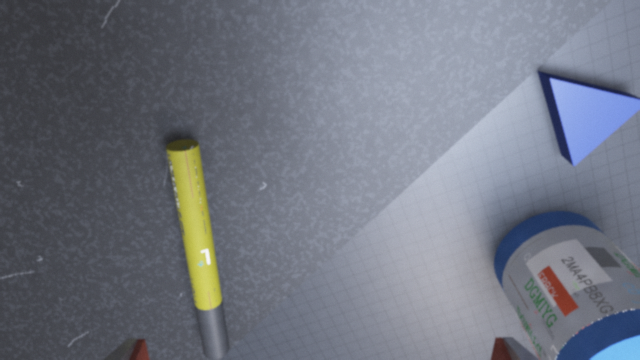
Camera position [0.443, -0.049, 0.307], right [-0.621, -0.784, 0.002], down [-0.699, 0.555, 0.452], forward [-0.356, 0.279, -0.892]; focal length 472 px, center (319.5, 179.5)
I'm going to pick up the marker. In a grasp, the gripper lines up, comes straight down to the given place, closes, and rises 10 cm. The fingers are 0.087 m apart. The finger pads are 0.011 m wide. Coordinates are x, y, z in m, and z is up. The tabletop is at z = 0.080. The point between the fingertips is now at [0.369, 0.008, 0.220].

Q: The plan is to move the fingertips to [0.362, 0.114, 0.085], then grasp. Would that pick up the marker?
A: Yes.

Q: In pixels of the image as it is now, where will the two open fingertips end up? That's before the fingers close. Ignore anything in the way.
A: [107, 260] and [259, 260]

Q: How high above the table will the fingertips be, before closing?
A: 0.005 m
